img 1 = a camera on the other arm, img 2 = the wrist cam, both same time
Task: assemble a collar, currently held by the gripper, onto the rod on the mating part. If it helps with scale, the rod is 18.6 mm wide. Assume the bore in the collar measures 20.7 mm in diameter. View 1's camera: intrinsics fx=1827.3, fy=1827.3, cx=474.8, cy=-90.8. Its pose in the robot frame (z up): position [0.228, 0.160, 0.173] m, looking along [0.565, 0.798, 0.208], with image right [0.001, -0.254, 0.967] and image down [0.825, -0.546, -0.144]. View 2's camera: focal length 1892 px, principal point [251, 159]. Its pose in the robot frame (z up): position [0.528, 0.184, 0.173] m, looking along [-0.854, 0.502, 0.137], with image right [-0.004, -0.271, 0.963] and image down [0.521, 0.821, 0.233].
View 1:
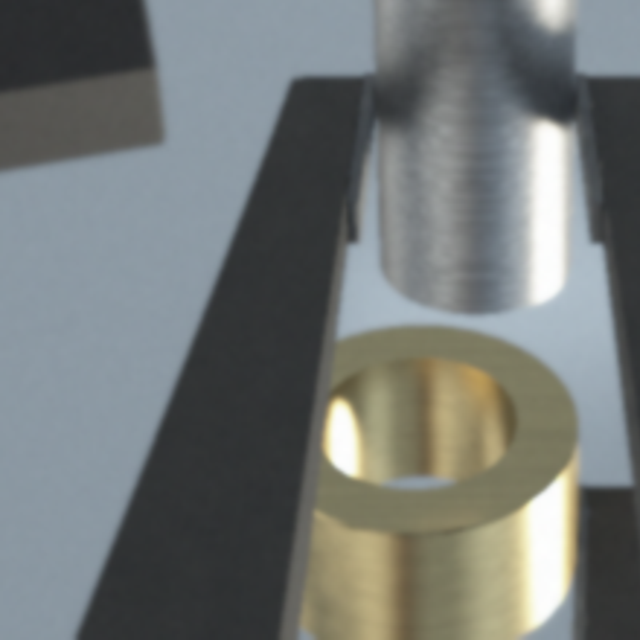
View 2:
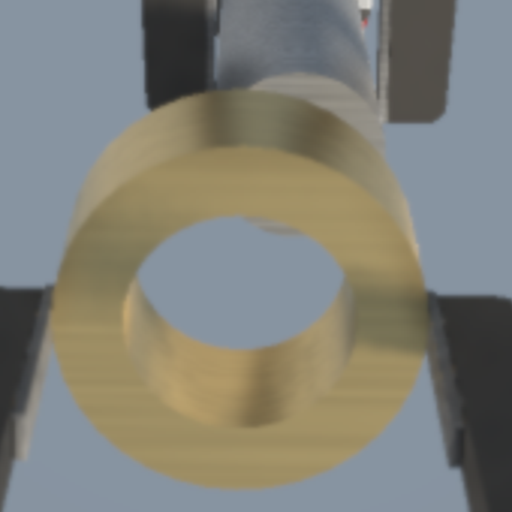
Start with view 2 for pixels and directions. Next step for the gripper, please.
Move the collar 6 mm right and 2 mm toward the camera. Then push it straight on.
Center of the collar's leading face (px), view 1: [417, 419]
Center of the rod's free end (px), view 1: [475, 258]
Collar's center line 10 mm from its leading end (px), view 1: [418, 497]
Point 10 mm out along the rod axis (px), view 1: [475, 343]
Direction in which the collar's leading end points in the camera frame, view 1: [0.00, -0.92, -0.39]
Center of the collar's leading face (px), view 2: [241, 252]
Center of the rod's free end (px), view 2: [298, 156]
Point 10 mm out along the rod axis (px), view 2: [300, 189]
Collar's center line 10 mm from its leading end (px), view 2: [240, 295]
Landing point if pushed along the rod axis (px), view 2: [242, 175]
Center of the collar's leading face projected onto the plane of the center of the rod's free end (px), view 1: [414, 244]
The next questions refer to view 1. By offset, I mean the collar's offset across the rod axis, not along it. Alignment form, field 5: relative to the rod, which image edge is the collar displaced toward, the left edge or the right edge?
Left edge
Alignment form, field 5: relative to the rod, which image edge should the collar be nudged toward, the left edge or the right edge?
Right edge
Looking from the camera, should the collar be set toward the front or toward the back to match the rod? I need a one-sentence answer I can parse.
It should be set toward the front.
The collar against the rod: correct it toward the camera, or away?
toward the camera
